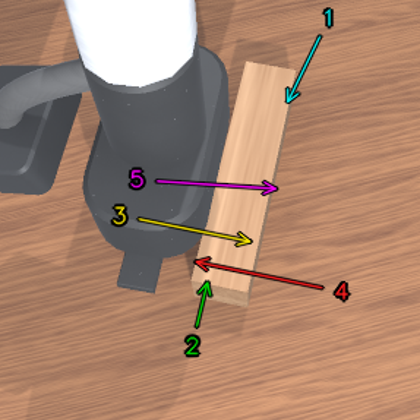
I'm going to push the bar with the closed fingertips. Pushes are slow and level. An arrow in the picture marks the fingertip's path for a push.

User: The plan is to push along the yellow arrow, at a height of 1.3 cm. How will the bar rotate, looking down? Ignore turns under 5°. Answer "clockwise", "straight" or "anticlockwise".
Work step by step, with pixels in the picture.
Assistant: The push goes from (138, 219) to (249, 241).
In the picture, it goes mostly right.
The center of mass is at (246, 179).
The push's line passes below the center of mass.
Pushing right, below the center of mass, turns it counterclockwise.
Answer: anticlockwise
